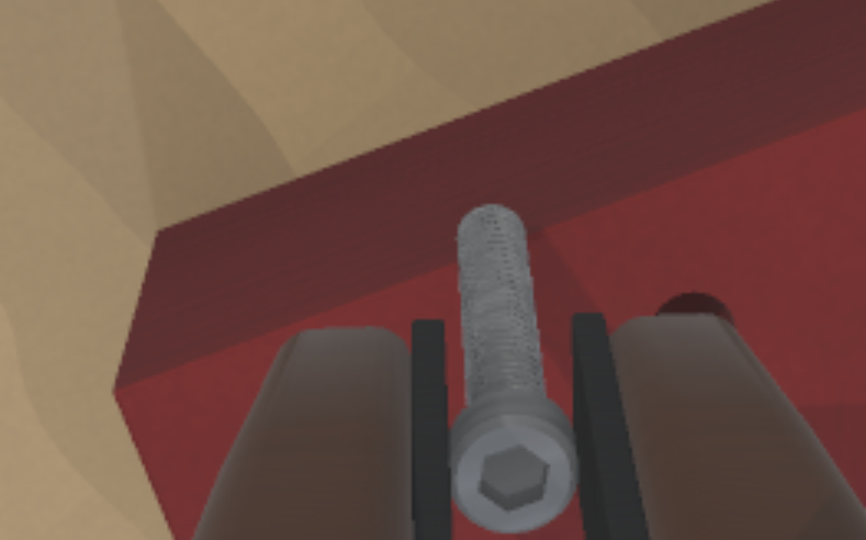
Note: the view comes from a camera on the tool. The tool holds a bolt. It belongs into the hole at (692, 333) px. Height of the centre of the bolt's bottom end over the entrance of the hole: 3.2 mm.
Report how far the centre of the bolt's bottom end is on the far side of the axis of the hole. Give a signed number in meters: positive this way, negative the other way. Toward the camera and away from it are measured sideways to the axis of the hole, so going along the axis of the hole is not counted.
-0.0095
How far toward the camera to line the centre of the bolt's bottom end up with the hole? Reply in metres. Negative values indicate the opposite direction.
-0.0095
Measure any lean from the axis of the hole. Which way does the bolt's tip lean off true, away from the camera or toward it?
Toward
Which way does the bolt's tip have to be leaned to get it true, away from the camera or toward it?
Away
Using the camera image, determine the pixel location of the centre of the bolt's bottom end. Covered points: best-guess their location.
[491, 235]
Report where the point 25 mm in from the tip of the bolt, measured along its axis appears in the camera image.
[510, 448]
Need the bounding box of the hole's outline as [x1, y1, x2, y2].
[649, 292, 735, 375]
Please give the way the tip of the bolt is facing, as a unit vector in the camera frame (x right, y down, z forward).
[-0.10, -0.24, 0.96]
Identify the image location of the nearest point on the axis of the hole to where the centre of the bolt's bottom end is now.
[698, 353]
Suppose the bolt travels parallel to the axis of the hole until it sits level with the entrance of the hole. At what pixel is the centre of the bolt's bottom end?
[489, 217]
